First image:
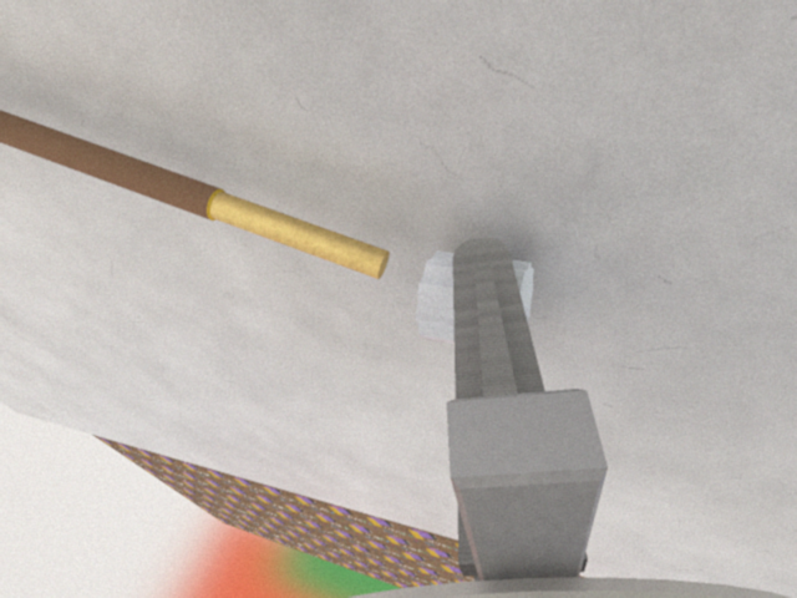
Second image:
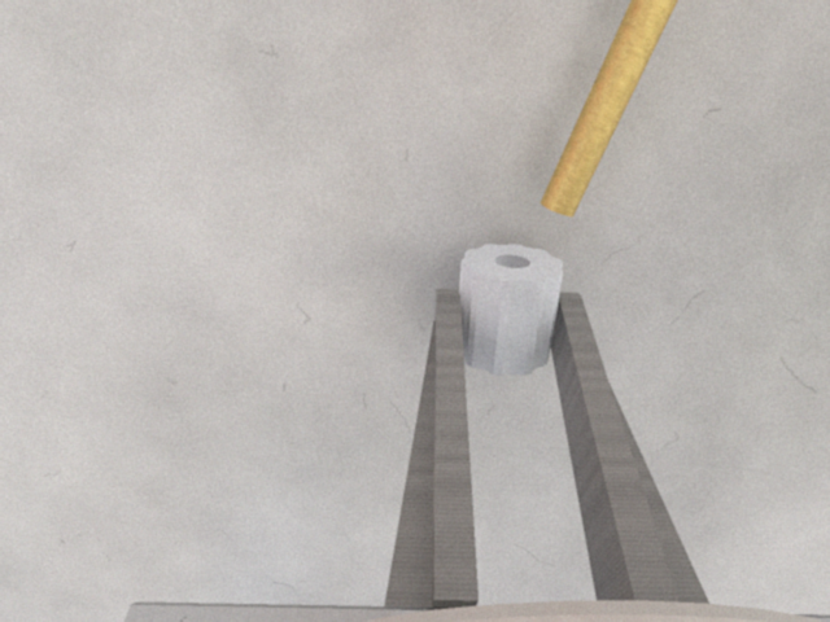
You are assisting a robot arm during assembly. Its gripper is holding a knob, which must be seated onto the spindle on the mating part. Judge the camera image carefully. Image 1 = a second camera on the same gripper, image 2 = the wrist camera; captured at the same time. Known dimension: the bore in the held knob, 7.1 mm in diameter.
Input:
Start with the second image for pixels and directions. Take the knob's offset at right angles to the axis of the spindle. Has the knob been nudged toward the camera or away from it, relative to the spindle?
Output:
Toward it
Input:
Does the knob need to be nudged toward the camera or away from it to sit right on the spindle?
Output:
Away from it
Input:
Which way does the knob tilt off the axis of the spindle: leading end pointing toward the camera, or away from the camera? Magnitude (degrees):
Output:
toward, 6°
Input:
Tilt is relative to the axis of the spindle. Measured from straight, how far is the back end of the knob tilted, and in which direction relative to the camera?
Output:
6°, away from the camera
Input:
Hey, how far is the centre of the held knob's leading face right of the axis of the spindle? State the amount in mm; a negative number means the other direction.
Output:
-4
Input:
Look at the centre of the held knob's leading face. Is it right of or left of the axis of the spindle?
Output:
left
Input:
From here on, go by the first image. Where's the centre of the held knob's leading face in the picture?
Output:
[432, 295]
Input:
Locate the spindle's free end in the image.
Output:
[383, 265]
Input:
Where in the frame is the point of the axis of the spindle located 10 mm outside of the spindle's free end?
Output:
[425, 280]
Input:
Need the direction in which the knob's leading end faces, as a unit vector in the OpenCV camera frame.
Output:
[-0.92, -0.15, 0.37]
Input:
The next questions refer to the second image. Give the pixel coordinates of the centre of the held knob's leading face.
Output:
[512, 261]
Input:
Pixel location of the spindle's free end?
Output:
[556, 209]
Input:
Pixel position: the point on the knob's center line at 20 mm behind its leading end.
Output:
[502, 347]
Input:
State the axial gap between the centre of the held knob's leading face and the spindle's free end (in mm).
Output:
12 mm
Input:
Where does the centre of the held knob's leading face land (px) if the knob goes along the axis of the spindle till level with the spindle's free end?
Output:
[538, 203]
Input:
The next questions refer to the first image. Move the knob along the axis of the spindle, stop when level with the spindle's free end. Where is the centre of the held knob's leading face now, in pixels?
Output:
[382, 277]
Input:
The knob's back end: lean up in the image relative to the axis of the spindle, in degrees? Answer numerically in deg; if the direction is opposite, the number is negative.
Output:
11
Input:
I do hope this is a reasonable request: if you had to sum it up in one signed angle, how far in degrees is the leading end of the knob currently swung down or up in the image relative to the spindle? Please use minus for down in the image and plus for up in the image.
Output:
-11°
